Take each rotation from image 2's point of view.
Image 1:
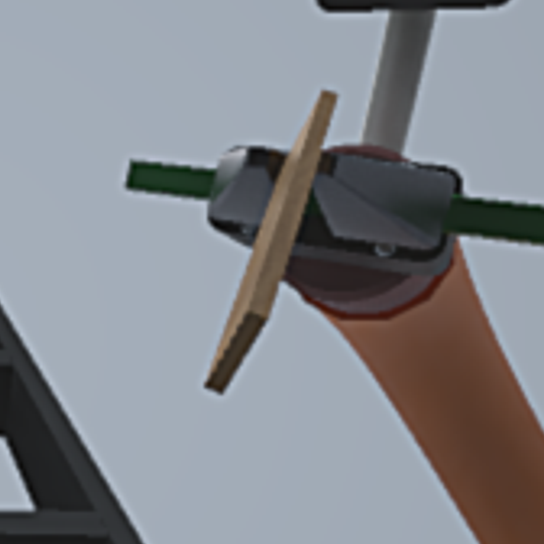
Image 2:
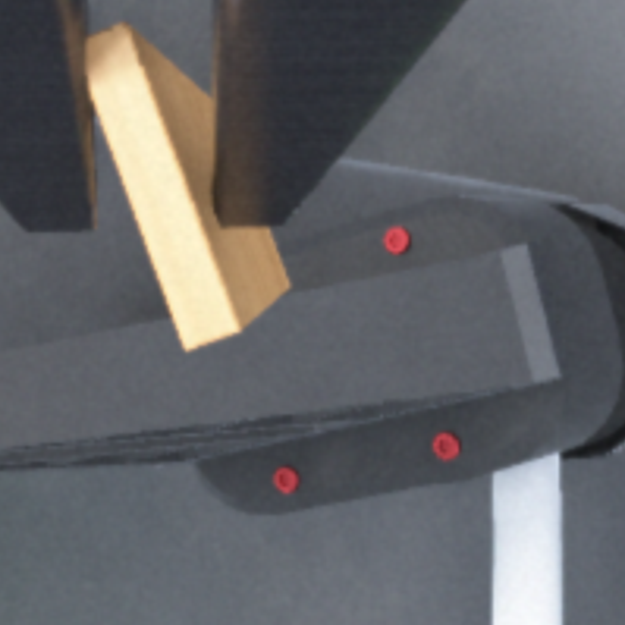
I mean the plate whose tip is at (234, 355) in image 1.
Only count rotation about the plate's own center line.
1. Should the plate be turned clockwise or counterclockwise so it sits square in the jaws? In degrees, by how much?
19° clockwise
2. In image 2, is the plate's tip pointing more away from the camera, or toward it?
Away
